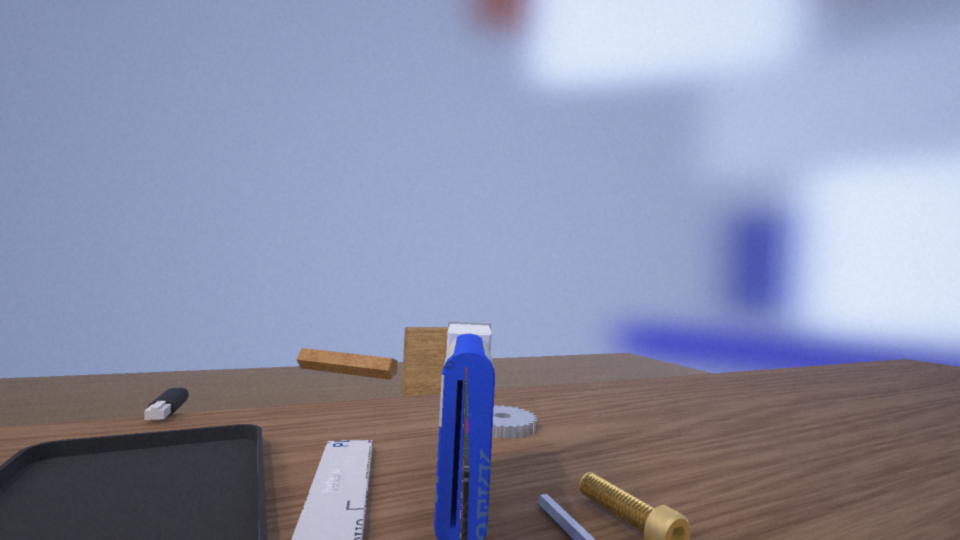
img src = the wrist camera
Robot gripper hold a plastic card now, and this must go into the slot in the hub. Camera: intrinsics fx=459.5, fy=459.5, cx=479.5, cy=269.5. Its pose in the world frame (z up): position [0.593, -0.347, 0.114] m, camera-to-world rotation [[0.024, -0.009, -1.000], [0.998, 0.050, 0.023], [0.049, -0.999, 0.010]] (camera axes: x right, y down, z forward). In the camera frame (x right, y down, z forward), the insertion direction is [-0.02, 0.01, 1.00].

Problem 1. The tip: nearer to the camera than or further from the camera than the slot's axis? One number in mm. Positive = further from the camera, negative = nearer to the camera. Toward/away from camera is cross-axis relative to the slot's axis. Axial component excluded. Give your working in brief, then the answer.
Tip at (463, 443), slot at (456, 453)
Gap along the axis ≈ 10.2 mm
Pushed straight in, it lands at (464, 433)
Its miss has a component of 21.0 px nearer to the camera
Scale that way ≈ 2.68 px/mm
Offset = 21.0 / 2.68 = 7.8 mm
Answer: -7.8
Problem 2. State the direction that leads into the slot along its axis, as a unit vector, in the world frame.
[-1.00, 0.00, 0.00]
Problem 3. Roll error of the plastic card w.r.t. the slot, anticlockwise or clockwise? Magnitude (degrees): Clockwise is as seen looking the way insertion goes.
1 deg anticlockwise
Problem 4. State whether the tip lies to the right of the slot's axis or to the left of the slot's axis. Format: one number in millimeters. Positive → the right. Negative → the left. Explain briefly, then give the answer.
Tip at (463, 443), slot at (456, 453)
Gap along the axis ≈ 10.2 mm
Pushed straight in, it lands at (464, 433)
Its miss has a component of 6.6 px to the right
Scale that way ≈ 2.67 px/mm
Offset = 6.6 / 2.67 = 2.5 mm
Answer: 2.5
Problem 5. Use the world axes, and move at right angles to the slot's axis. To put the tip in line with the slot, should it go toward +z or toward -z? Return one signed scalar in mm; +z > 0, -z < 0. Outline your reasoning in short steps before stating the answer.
Move to the right ≈ -2.5 mm, along [0.00, 1.00, 0.00]
Move further from the camera ≈ 7.8 mm, along [0.00, 0.00, -1.00]
z: -2.5 × 0.0 + 7.8 × -1.0 = -7.8 mm
Answer: -7.8
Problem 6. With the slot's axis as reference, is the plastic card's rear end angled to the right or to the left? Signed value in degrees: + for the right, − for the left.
0
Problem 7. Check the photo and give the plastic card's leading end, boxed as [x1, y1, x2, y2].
[460, 370, 467, 516]
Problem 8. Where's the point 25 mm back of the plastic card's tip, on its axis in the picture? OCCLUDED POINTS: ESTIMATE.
(463, 474)
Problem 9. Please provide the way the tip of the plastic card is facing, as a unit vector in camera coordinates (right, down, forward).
[-0.03, 0.01, 1.00]
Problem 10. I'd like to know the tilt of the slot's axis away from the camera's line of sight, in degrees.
21
